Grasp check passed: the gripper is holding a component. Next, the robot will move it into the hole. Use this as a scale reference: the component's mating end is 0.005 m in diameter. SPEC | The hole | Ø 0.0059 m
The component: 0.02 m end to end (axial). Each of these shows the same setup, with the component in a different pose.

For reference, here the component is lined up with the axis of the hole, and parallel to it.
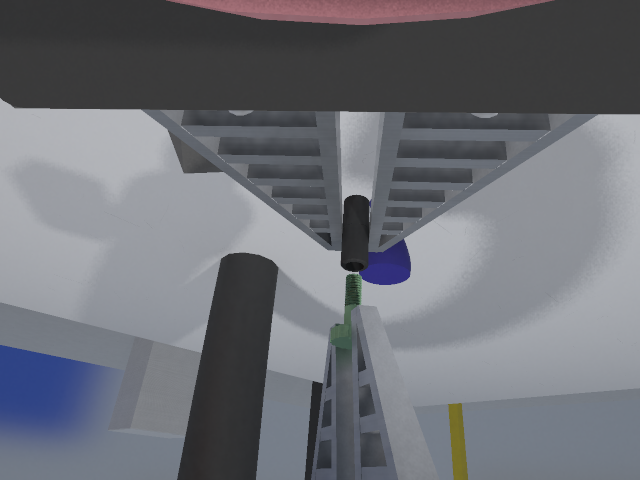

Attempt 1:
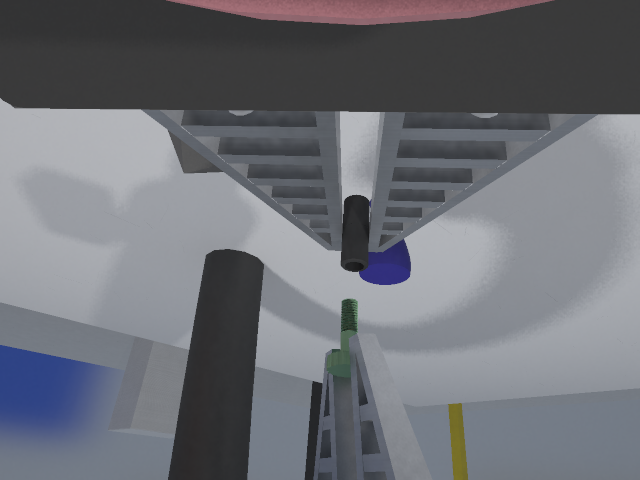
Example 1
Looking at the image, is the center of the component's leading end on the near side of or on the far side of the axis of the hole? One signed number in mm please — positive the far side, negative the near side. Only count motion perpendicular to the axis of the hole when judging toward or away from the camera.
+0.7
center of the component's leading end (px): [349, 301]
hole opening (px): [354, 266]
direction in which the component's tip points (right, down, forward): [0.05, -0.83, 0.56]

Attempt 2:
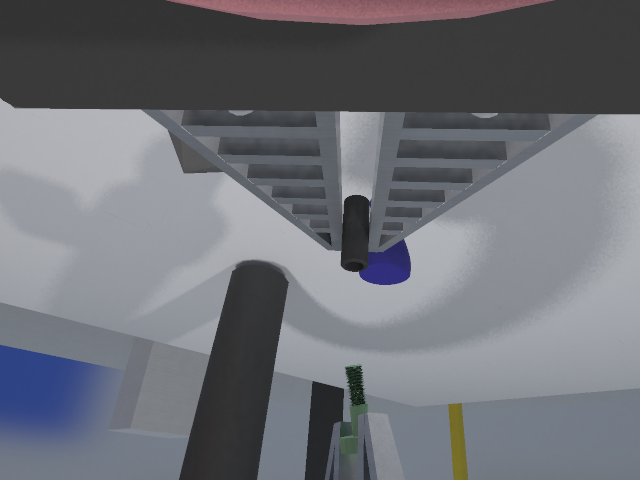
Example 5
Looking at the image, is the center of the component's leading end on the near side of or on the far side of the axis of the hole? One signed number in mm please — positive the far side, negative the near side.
-1.6
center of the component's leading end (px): [353, 365]
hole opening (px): [354, 266]
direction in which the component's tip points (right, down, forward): [-0.11, -0.92, 0.37]

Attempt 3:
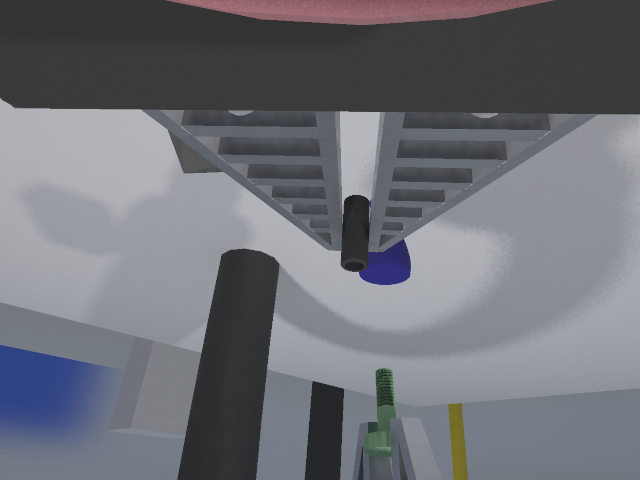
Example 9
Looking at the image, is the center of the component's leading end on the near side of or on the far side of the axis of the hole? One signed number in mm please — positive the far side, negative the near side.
+3.5
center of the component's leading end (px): [384, 371]
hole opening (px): [354, 266]
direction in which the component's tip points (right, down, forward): [0.04, -0.79, 0.62]

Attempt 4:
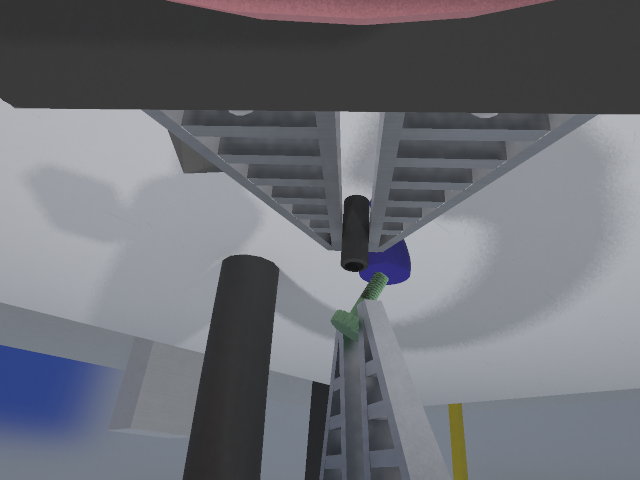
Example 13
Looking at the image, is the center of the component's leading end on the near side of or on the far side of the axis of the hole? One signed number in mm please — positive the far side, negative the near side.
+3.1
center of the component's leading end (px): [381, 276]
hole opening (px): [354, 266]
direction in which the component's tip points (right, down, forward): [0.54, -0.75, 0.37]

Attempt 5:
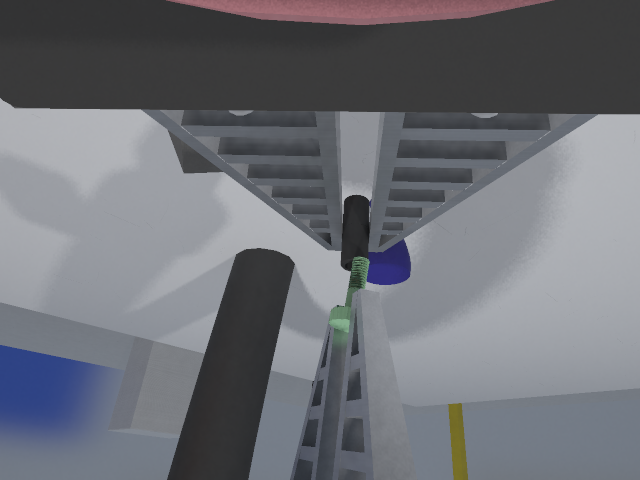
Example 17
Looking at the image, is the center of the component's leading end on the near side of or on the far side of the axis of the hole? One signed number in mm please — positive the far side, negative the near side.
-5.0
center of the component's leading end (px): [361, 260]
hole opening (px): [354, 266]
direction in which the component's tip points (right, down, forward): [0.20, -0.87, 0.46]

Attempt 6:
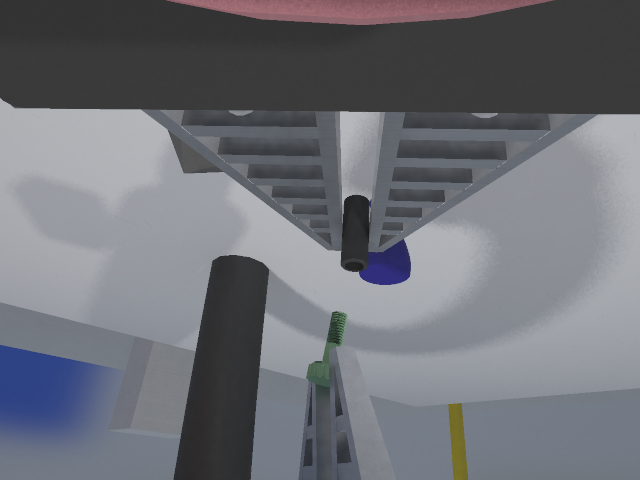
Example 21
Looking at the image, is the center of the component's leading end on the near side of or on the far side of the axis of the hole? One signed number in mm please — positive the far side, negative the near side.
+6.0
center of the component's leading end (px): [339, 314]
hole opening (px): [354, 266]
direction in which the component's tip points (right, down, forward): [0.20, -0.84, 0.50]

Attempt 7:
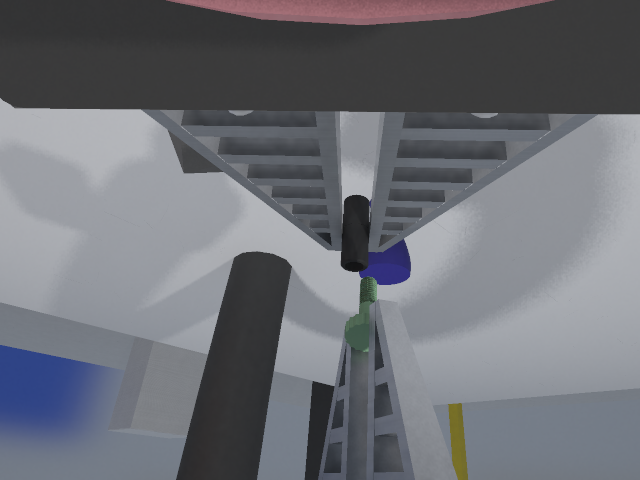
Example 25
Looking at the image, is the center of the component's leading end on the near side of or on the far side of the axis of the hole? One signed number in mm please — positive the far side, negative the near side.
-1.0
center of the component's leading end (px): [368, 282]
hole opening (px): [354, 266]
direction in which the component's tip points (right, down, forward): [0.10, -0.64, 0.76]
